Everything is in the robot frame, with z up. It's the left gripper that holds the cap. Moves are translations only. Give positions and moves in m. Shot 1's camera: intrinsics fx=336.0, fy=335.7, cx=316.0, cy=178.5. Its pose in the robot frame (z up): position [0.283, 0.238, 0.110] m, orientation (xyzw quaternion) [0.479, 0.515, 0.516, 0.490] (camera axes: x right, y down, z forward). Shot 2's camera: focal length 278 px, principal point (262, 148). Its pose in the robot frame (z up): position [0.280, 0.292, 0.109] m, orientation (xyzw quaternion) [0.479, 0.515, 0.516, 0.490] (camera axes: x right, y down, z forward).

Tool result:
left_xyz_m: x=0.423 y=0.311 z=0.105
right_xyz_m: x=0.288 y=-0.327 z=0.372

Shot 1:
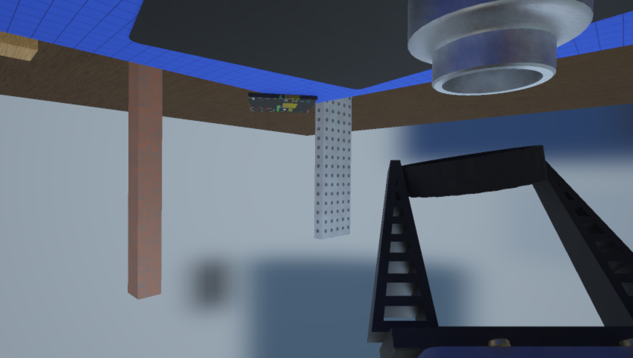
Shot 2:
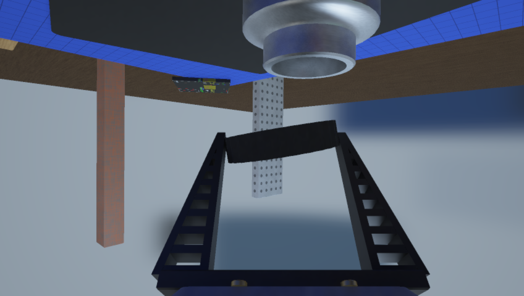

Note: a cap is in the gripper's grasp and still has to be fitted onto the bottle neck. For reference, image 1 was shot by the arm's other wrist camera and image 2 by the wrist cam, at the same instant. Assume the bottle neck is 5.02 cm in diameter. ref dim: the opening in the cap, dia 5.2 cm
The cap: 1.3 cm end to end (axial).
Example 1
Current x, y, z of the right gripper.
x=0.288 y=-0.327 z=0.372
